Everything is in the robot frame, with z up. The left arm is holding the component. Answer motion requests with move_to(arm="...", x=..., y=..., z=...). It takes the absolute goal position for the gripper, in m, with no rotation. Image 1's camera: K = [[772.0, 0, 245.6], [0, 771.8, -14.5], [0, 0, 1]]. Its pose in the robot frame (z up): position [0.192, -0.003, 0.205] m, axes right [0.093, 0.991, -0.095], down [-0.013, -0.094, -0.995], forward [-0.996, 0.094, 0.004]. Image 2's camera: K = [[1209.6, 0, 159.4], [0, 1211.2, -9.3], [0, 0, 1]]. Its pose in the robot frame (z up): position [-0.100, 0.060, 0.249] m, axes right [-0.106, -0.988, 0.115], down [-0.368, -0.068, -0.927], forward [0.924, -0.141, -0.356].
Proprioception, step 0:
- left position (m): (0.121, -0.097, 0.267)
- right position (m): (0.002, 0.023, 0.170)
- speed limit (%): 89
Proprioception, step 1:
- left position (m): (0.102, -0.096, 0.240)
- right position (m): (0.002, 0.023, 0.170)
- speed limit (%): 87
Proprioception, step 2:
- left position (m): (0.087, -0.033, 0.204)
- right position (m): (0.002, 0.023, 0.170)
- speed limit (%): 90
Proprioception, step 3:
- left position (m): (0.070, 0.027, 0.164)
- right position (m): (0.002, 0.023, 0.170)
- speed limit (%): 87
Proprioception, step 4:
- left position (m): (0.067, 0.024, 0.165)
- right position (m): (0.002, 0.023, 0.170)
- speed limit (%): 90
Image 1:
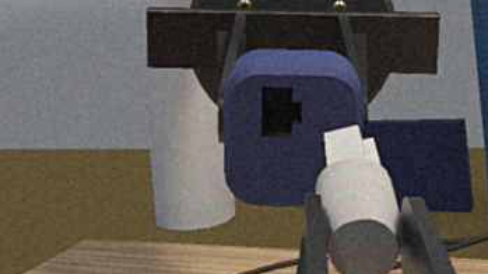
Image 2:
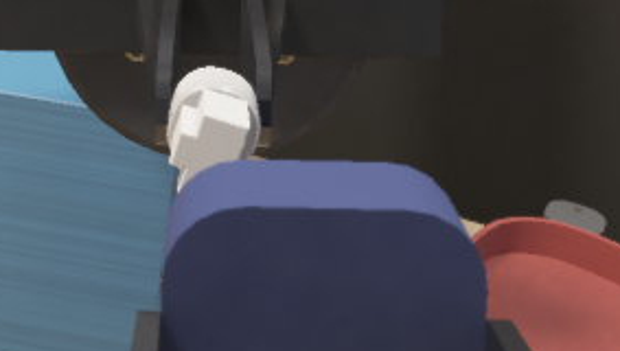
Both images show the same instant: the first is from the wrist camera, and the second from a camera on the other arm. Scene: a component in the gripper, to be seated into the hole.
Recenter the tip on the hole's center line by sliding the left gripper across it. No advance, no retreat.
move_to(arm="left", x=0.065, y=0.010, z=0.166)
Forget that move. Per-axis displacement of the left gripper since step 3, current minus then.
(-0.003, -0.003, 0.001)
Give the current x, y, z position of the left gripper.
(0.067, 0.024, 0.165)
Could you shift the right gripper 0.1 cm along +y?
move_to(arm="right", x=0.002, y=0.024, z=0.170)
